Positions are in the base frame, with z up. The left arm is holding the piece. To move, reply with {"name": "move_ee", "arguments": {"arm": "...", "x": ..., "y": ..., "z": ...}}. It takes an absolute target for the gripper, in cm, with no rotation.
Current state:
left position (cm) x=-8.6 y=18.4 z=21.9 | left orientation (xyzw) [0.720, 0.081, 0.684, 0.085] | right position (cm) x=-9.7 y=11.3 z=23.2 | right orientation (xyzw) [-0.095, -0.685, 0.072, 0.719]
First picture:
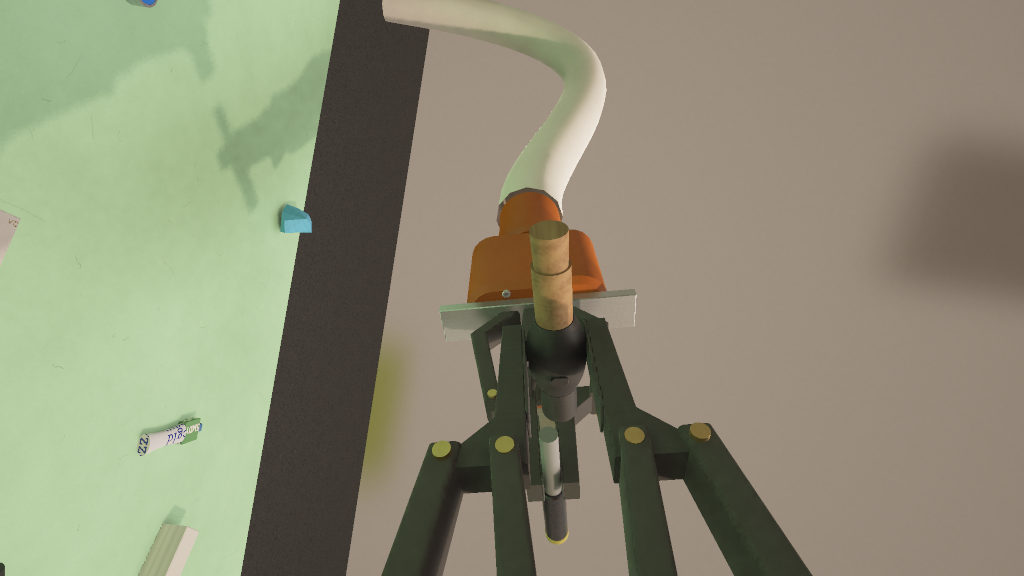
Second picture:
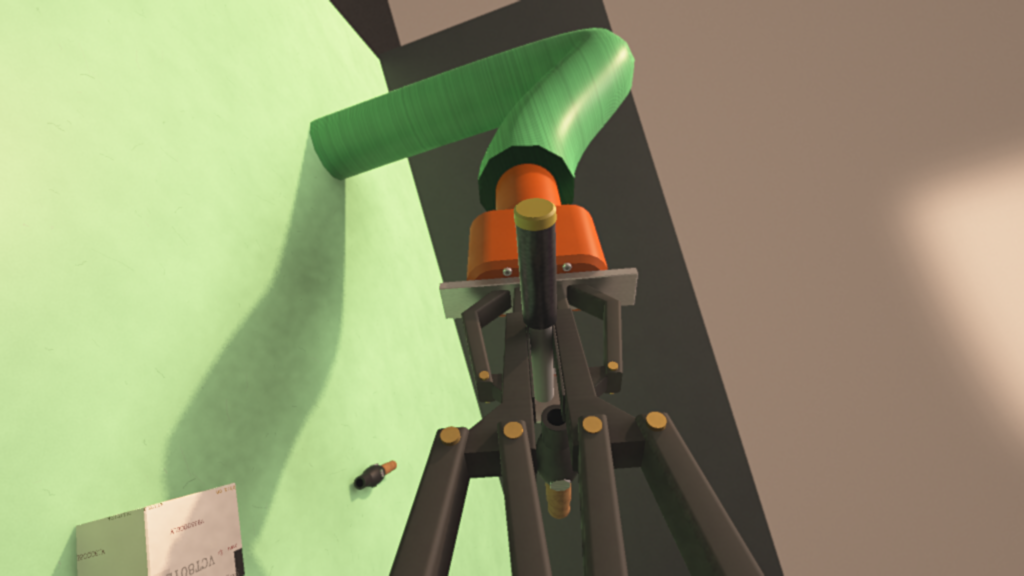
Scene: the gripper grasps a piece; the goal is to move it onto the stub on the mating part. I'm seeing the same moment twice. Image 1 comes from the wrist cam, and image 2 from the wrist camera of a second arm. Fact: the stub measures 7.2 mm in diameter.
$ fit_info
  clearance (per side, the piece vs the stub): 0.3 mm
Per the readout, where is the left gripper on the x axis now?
-8.6
